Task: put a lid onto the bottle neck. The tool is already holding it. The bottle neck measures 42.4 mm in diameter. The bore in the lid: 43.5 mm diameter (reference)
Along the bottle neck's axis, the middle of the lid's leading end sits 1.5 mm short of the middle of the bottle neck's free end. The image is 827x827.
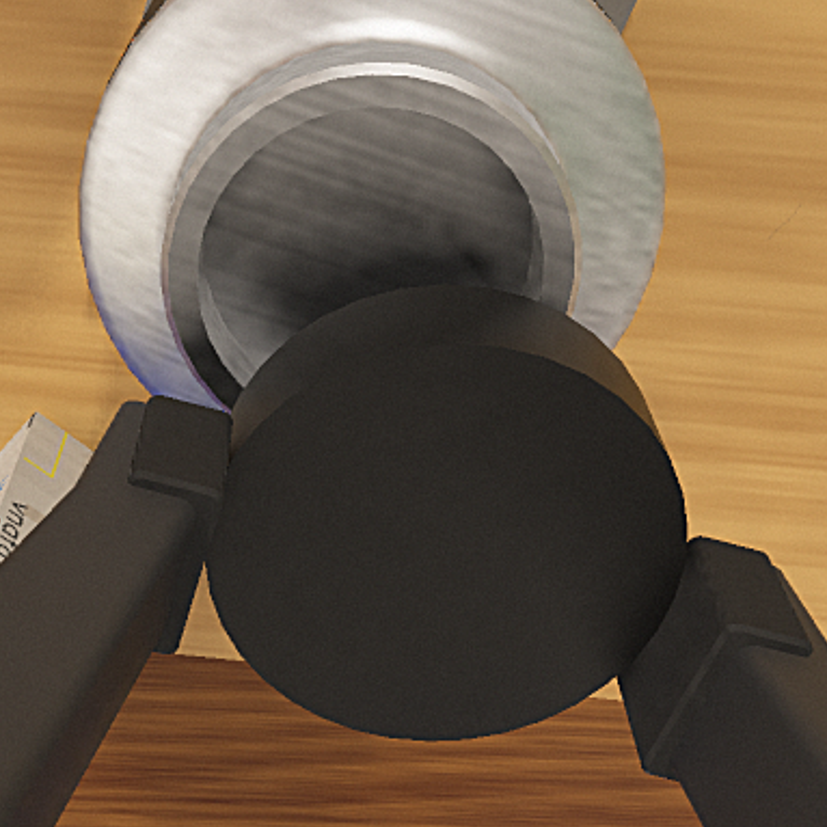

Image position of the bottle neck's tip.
[367, 282]
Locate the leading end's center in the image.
[431, 489]
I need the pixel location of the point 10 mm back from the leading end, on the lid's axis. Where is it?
[437, 539]
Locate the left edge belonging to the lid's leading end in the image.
[217, 512]
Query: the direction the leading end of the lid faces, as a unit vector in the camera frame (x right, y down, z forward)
[0.08, -0.56, 0.82]
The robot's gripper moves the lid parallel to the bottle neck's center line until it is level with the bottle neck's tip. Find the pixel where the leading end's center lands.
[430, 483]
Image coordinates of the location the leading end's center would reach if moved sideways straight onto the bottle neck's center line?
[368, 288]
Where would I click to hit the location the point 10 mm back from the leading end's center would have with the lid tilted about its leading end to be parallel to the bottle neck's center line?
[437, 539]
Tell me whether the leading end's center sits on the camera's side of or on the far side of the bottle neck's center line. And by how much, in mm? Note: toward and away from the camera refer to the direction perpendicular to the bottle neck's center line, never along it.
Far side, 24 mm
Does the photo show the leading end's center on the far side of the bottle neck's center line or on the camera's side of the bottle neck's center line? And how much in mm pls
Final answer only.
Far side, 24 mm
